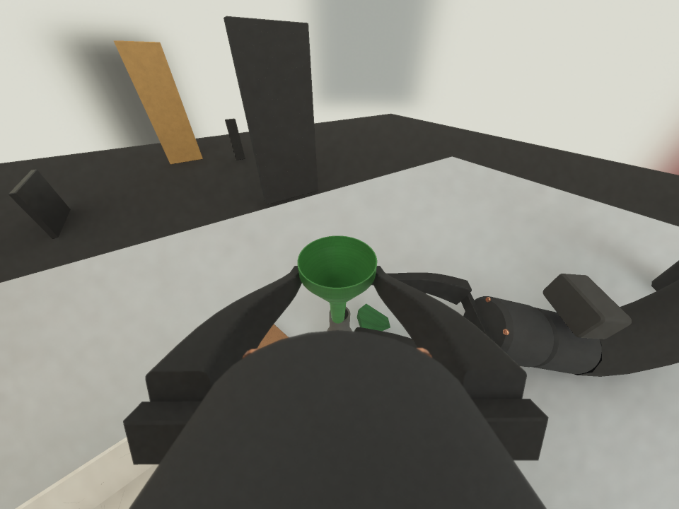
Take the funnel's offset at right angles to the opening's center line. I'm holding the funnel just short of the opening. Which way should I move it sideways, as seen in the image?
Right.
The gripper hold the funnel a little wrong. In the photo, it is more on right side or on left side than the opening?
Left side
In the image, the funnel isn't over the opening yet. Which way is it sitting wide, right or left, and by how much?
Left, 1.5 mm
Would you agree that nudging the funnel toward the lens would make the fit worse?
Yes
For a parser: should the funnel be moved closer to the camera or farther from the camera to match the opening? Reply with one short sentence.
It should be moved farther from the camera.
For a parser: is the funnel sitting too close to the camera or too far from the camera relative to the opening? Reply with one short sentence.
It is too close to the camera.
